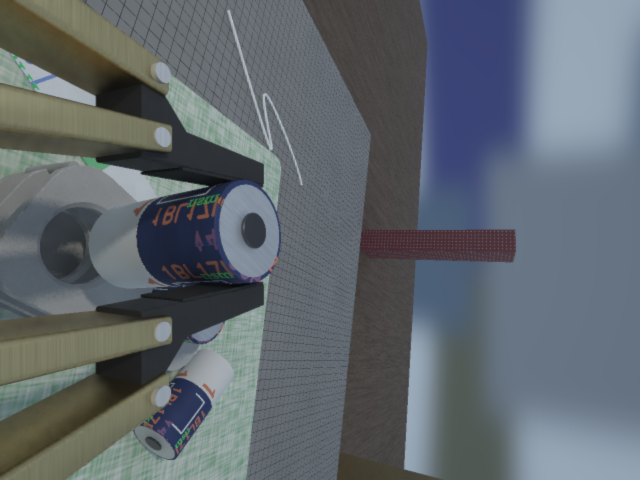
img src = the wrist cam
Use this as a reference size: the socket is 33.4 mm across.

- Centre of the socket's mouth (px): [86, 245]
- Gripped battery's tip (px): [130, 246]
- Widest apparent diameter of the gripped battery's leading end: 83 px
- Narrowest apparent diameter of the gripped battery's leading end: 77 px
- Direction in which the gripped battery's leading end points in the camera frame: [-0.88, 0.10, 0.46]

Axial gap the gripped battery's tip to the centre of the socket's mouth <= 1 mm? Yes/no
No
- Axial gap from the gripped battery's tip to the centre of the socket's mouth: 27.3 mm
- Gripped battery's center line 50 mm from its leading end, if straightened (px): [232, 248]
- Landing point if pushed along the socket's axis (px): [86, 245]
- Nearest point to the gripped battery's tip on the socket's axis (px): [130, 246]

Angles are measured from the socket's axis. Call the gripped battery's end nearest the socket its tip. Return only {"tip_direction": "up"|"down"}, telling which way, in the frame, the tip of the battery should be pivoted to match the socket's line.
{"tip_direction": "up"}

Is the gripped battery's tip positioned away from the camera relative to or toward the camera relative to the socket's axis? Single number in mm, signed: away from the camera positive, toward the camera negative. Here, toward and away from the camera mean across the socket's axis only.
0.2

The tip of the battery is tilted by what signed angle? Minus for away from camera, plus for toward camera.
-4°

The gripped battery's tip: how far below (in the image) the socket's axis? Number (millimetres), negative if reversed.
0.0
